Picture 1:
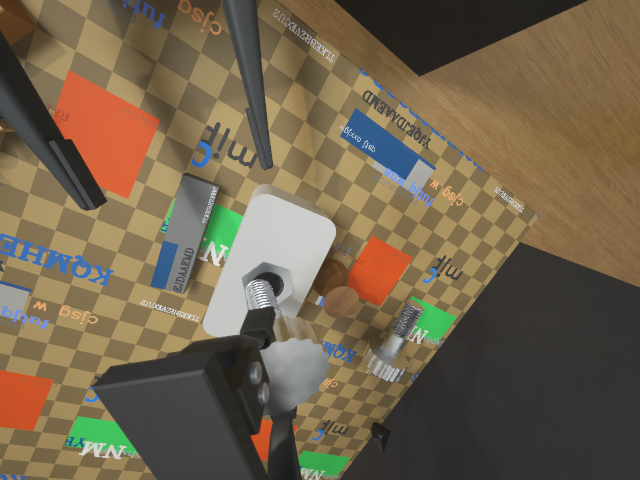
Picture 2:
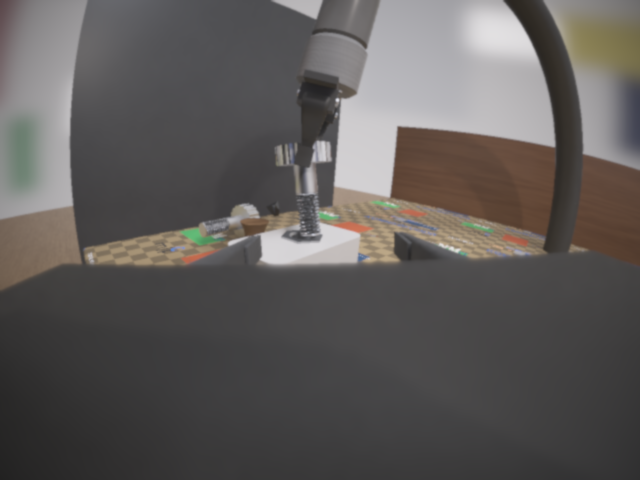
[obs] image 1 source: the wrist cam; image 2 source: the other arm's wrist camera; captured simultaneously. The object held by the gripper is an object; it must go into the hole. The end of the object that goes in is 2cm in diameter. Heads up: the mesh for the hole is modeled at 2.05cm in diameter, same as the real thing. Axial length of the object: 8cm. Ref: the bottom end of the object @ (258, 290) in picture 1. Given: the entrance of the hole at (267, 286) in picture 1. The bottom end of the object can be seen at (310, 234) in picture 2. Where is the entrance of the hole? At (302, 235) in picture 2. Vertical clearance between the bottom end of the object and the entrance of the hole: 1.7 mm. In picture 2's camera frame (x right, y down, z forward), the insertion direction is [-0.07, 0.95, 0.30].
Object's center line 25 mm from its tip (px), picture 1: (263, 310)
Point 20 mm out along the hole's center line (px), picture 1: (268, 301)
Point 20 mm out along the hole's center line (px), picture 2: (303, 213)
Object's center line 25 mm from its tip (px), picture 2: (308, 206)
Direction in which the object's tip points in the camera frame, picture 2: [0.08, 0.97, 0.22]
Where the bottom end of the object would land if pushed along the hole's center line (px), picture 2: (310, 235)
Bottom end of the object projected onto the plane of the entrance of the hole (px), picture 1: (258, 289)
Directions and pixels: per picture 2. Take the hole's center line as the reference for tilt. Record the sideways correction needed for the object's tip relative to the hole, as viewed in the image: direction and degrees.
Left, 9°
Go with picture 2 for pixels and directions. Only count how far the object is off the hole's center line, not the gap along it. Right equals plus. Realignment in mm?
-7 mm
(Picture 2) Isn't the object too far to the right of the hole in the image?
Yes
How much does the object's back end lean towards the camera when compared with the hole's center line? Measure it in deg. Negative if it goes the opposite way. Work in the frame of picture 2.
-5
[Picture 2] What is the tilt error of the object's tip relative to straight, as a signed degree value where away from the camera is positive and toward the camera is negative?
-5°
